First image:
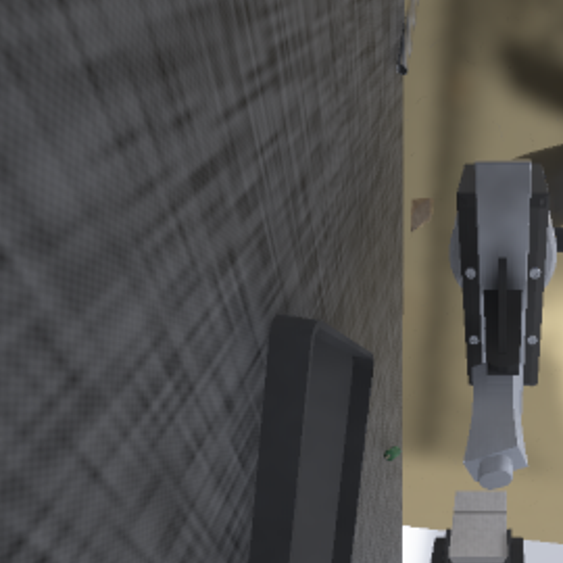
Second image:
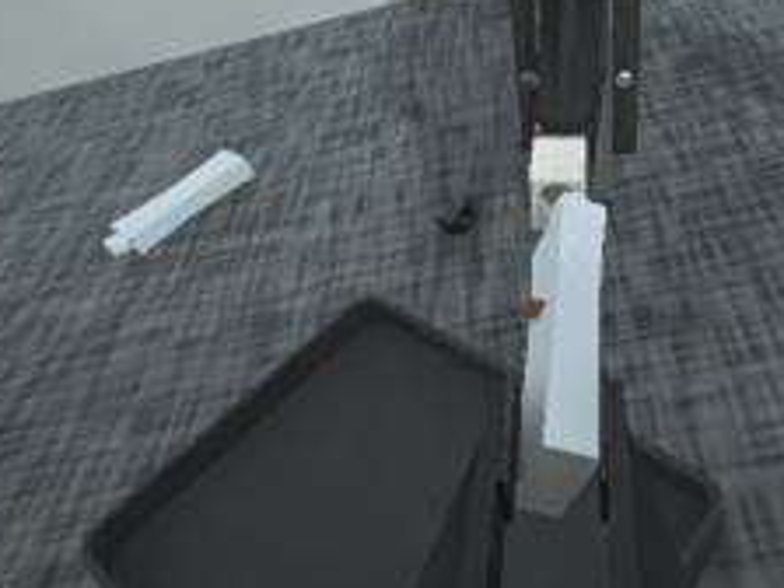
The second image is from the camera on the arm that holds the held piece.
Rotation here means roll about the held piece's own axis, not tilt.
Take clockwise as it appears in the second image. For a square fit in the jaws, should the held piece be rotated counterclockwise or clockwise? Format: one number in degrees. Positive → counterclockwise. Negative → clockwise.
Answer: 22
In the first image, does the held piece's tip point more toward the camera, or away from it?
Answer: Toward
